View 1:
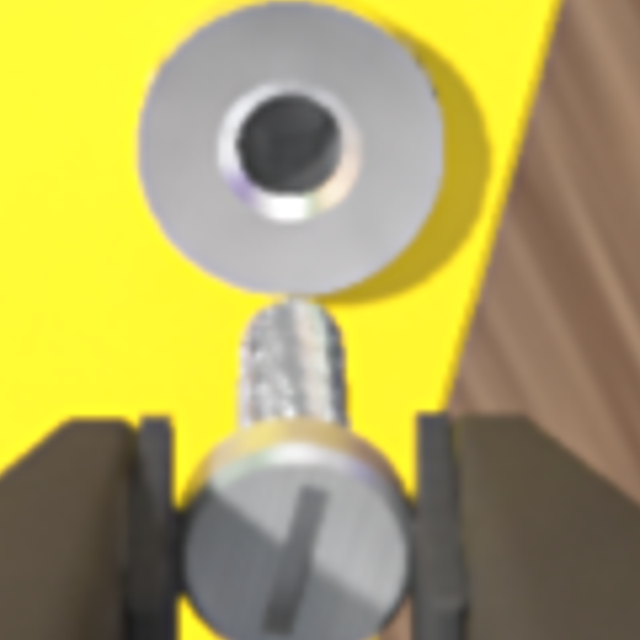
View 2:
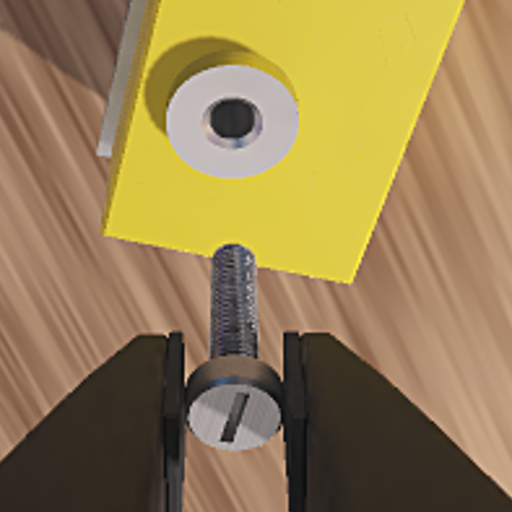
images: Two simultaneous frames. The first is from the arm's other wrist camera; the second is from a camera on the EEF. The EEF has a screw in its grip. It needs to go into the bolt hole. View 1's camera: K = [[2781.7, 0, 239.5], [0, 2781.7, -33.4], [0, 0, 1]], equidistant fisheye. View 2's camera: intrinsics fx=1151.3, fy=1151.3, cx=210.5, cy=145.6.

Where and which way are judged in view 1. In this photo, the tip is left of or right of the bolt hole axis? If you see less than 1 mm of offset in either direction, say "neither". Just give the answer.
neither
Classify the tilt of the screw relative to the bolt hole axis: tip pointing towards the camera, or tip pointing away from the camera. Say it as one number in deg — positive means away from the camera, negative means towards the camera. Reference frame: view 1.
-1.0
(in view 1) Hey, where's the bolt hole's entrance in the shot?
(289, 150)
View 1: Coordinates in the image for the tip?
(292, 345)
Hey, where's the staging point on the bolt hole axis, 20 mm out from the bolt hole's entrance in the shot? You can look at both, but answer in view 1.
(290, 236)
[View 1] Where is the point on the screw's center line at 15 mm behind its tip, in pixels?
(294, 448)
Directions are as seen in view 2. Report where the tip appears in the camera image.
(233, 259)
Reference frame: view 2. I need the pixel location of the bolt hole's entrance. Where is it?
(232, 123)
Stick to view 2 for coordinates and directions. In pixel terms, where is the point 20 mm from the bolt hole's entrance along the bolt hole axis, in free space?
(233, 195)
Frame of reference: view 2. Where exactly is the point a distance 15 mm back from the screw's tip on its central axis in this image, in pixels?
(233, 335)
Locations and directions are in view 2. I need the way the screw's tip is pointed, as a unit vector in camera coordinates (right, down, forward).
[0.01, -0.53, 0.85]
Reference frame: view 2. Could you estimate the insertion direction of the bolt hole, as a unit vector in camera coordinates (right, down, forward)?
[0.01, -0.54, 0.84]
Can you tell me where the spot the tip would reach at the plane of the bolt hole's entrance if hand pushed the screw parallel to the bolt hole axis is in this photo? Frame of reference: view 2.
(231, 116)
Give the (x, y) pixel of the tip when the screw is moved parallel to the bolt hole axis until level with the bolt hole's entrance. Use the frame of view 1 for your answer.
(290, 168)
